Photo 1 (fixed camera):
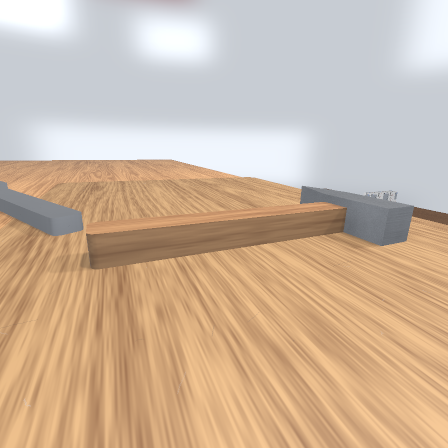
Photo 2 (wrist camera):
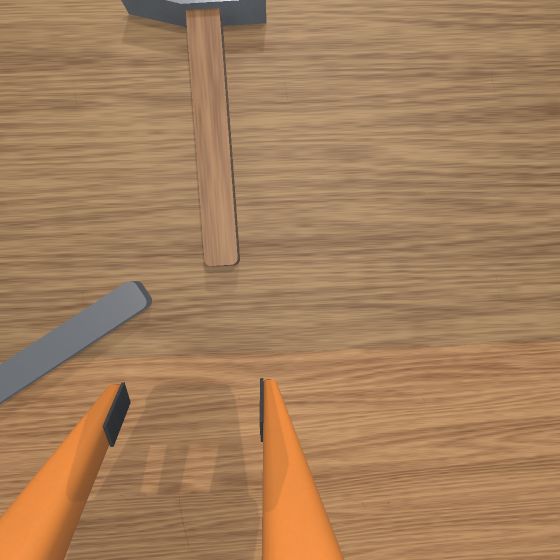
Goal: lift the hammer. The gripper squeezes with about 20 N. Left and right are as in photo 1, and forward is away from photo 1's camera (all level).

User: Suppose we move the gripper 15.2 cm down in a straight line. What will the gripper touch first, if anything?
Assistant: Nothing
